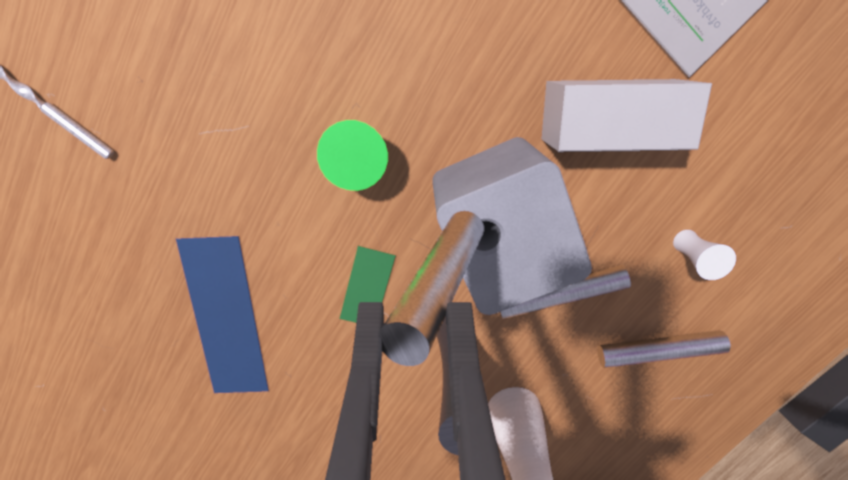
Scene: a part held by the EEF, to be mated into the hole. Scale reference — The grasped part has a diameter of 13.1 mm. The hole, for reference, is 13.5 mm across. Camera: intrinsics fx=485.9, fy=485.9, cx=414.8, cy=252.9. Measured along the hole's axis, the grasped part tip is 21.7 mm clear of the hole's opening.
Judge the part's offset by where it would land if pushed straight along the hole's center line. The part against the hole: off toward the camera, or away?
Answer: toward the camera
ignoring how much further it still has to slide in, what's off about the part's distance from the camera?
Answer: it's too close
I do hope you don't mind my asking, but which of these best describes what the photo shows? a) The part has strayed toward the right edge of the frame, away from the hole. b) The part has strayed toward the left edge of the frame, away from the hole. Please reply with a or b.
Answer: b
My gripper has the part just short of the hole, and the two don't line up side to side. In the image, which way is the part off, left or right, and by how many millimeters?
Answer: Left, 6 mm
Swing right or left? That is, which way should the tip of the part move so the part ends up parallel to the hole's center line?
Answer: Left
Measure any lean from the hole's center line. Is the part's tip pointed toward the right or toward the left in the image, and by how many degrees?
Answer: Toward the right, 18.3°
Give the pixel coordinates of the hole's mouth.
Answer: [485, 237]
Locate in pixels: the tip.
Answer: [465, 227]
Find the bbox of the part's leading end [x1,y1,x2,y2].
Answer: [448, 210, 483, 243]
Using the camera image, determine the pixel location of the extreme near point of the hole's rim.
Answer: [480, 222]
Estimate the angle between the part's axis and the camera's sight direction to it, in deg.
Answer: 27.0 deg
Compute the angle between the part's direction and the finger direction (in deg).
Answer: 21.2 deg
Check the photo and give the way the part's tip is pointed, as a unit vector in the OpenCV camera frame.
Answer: [0.30, -0.45, 0.84]
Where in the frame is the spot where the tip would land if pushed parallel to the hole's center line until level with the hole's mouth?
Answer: [460, 209]
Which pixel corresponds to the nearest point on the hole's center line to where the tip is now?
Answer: [493, 257]
